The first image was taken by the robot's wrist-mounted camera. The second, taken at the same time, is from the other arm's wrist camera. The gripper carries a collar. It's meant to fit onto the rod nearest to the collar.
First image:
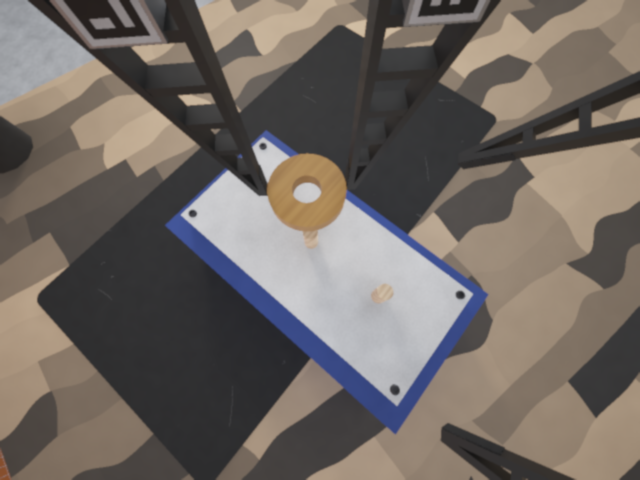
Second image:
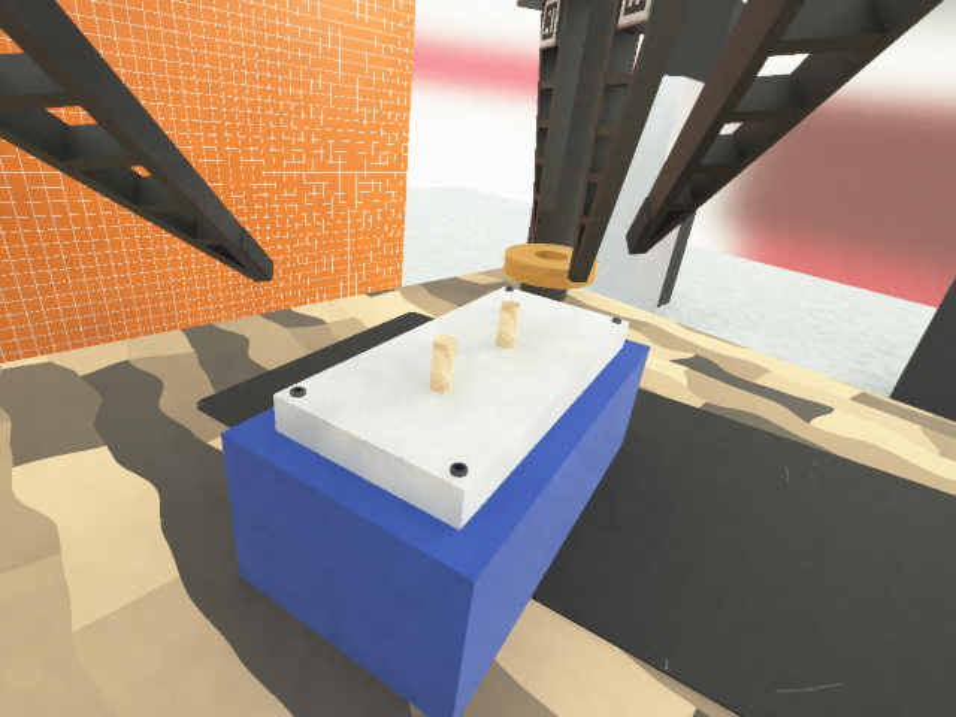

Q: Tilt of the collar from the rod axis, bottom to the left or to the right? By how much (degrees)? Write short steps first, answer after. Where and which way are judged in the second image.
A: Bottom at (548, 273)
10 mm back along its center line: (552, 250)
If it were straight, that would be at (552, 250)
The difference has a component of 1.0 px to the left
At about 2.45 px/mm, that's 1.0 / 2.45 = 0.4 mm
Its top leans asin(0.4 / 10) = 2° that way, so its bottom points to the right
Final answer: Right, 2°
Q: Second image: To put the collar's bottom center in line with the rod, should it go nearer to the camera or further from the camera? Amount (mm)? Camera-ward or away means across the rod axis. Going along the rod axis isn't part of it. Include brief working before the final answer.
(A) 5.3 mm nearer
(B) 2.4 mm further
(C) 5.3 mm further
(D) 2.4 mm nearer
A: The second image: bottom at (548, 273), rod at (511, 304)
The first image: bottom at (307, 195), rod at (310, 231)
Let g be the gap along the axis, d the offset away from the second image's camera, and s the offset to the right in the second image
s ≈ 13.5 mm
In the second image it looks 14.8 mm out along the axis: 0.94 g + 0.33 d - 0.01 s = 14.8
In the first image it looks 0.7 mm across the axis (right is positive): -0.91 d + 0.41 s = 0.7
Solving: g = 14.0 mm, d = 5.3 mm
Final answer: A
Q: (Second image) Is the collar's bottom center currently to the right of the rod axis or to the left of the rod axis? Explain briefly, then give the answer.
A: Bottom at (548, 273), rod at (511, 304)
Gap along the axis ≈ 13.9 mm
Pushed straight on, it lands at (543, 304)
Its miss has a component of 31.6 px to the right
Scale that way ≈ 2.34 px/mm
Offset = 31.6 / 2.34 = 13.5 mm
Final answer: Right
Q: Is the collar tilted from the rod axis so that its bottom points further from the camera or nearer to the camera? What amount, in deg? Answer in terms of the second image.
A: Further, 1°
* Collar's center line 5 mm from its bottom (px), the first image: (307, 191)
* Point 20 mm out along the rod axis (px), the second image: (518, 258)
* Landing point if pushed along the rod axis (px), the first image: (308, 207)
